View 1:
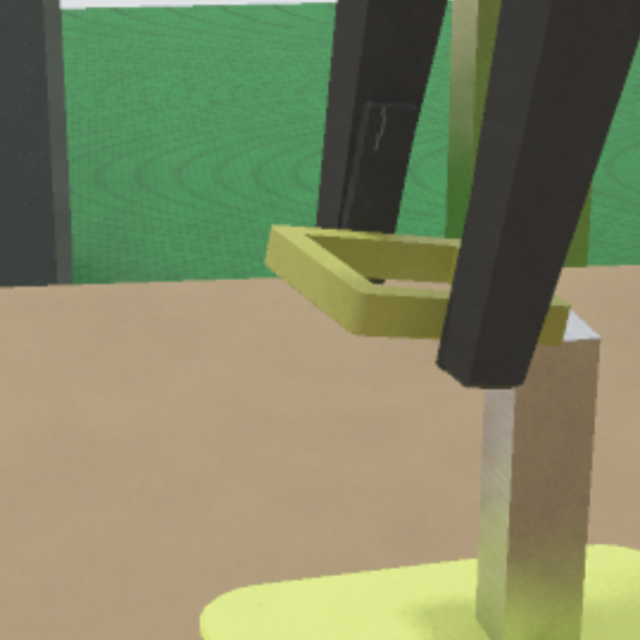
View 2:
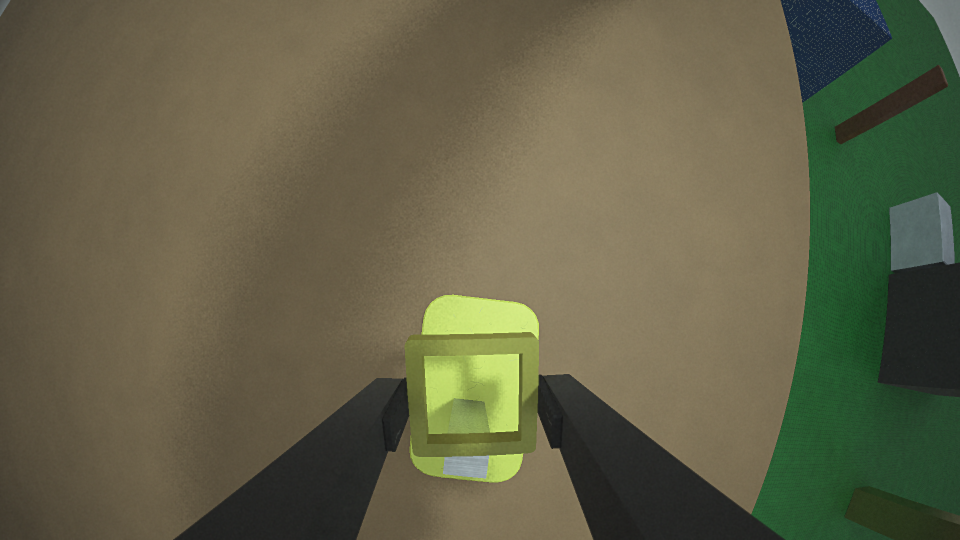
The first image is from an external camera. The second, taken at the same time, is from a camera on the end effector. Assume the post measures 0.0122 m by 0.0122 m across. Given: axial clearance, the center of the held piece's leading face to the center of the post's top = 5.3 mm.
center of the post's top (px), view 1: [543, 325]
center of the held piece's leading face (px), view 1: [409, 304]
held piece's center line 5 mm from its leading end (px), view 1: [416, 269]
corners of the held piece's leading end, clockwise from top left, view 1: [261, 263], [459, 277], [566, 347], [351, 336]
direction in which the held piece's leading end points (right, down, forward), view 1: [-0.17, 0.94, 0.29]
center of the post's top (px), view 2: [466, 457]
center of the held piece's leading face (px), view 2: [472, 392]
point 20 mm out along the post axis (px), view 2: [466, 486]
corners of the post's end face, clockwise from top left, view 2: [447, 434], [491, 439], [486, 478], [442, 473]
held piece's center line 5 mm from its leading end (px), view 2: [473, 400]
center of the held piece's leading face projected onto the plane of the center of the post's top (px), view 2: [472, 389]
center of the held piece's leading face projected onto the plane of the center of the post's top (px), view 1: [408, 340]
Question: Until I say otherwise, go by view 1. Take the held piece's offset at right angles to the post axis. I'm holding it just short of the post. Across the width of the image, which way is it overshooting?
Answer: To the left.
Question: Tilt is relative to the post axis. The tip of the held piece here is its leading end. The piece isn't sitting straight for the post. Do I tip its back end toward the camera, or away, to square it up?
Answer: Toward
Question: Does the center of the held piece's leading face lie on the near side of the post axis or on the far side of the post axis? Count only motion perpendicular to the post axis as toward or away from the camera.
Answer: near side
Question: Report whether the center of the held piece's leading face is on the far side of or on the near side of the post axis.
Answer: near side
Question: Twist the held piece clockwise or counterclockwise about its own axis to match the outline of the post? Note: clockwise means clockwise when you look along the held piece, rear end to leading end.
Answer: clockwise
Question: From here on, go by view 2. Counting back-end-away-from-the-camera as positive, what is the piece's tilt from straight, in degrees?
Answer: 11 degrees
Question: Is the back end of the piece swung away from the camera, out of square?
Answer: Yes
